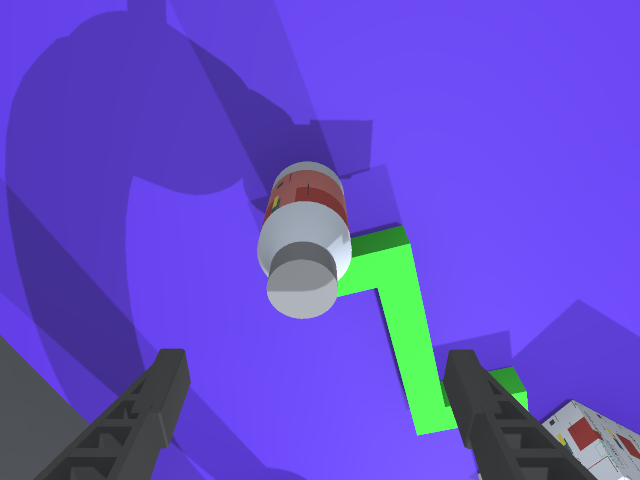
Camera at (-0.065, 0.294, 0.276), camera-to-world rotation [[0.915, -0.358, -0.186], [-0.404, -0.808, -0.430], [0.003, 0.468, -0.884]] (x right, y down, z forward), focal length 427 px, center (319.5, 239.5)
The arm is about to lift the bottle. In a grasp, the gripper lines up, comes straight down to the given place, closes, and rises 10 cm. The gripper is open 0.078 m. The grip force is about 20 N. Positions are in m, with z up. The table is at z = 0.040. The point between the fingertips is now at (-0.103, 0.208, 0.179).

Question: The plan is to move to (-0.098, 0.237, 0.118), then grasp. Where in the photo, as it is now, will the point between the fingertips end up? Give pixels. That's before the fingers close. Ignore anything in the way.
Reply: (301, 200)

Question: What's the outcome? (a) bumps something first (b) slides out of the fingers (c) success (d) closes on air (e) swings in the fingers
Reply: d

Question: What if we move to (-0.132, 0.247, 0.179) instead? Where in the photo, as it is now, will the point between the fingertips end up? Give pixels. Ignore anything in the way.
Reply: (167, 301)

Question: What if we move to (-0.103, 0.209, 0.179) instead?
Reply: (315, 364)

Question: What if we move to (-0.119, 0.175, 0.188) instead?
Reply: (314, 470)

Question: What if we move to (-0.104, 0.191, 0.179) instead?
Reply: (337, 402)
